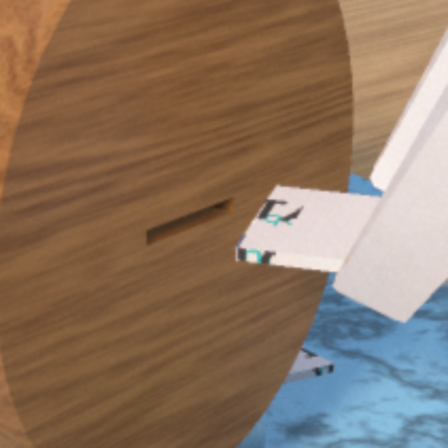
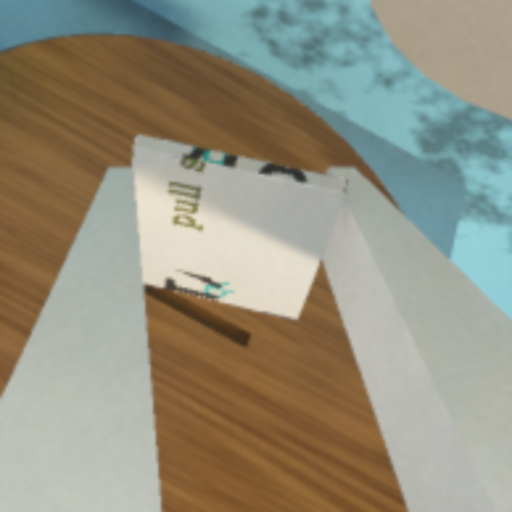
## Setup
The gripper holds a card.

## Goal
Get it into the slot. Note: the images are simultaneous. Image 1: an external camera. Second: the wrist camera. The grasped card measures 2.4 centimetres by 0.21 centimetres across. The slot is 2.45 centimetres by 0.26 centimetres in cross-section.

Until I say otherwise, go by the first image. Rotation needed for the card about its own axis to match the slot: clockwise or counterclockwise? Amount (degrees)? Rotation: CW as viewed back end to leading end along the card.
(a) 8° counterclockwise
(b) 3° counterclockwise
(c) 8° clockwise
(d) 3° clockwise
c
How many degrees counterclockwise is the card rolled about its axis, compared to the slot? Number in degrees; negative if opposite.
8
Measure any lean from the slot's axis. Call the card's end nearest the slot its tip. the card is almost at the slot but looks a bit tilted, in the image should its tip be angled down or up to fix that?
its tip should be angled up.
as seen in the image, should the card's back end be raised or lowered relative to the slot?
it should be lowered.
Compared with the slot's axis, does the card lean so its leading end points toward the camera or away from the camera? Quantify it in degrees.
17° toward
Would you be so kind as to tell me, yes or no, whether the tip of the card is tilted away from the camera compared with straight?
No
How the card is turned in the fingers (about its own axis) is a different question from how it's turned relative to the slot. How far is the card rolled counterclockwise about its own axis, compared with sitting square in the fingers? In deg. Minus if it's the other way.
-15
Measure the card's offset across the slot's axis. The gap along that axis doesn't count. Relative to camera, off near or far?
Near
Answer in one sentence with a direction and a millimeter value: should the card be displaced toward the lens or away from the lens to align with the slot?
It should be displaced 2 mm away from the lens.
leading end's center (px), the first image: [255, 221]
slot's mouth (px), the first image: [191, 220]
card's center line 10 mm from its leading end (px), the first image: [319, 228]
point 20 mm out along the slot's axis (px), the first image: [299, 245]
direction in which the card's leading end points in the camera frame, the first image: [-0.95, -0.13, 0.29]
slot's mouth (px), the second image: [178, 302]
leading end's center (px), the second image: [211, 293]
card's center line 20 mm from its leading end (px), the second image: [227, 218]
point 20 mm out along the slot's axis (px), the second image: [231, 255]
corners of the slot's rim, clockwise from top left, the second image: [111, 257], [251, 333], [246, 348], [104, 271]
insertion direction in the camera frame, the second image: [-0.28, 0.48, 0.83]
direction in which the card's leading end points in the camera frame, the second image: [0.00, 0.60, 0.80]
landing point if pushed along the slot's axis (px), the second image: [178, 320]
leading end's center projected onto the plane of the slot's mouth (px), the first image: [188, 206]
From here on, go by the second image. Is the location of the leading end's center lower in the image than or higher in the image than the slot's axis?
lower
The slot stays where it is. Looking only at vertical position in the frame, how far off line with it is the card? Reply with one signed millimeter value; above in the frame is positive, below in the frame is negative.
-3 mm
